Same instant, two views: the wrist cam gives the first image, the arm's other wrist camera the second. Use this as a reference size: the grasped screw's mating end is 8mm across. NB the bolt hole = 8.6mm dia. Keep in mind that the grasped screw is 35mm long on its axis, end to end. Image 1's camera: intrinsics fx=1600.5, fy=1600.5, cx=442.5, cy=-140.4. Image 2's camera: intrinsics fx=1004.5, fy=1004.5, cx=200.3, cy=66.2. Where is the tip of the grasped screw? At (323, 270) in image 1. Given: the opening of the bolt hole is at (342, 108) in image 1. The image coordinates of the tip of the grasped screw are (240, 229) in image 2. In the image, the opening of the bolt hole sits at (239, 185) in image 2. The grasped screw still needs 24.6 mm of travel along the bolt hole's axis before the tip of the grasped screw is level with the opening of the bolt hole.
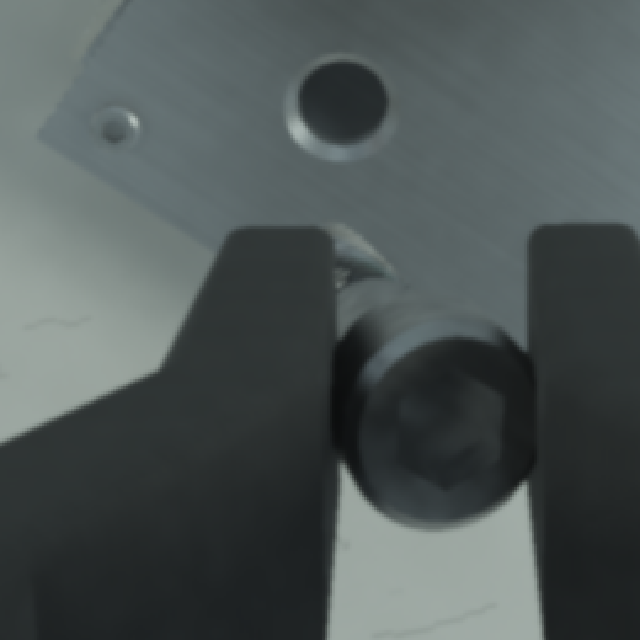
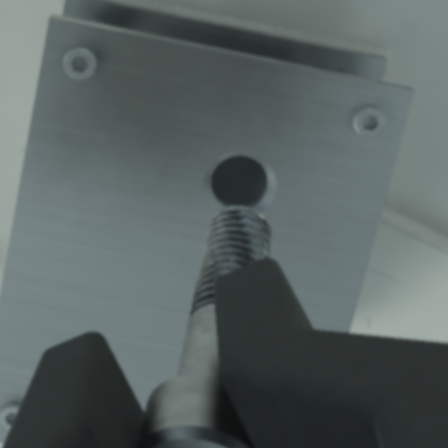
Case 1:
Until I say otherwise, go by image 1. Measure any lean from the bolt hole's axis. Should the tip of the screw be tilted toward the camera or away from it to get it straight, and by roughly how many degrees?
Toward the camera, 15°
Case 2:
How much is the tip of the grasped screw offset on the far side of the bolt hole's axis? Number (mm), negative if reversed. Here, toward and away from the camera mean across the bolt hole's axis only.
3.6
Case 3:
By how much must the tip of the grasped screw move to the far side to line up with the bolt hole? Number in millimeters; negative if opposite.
-3.6
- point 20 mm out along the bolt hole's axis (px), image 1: (329, 202)
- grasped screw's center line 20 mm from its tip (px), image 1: (385, 347)
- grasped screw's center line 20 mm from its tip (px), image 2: (219, 352)
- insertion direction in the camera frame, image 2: [-0.01, -0.23, 0.97]
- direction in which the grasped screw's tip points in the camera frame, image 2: [0.15, -0.52, 0.84]
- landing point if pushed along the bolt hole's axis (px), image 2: (232, 163)
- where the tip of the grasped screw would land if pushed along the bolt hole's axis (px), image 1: (339, 143)
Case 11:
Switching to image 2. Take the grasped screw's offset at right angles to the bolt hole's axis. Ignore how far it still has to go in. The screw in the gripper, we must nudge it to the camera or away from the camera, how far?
Away from the camera, 3.5 mm.
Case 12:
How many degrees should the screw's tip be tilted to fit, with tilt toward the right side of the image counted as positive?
-11°
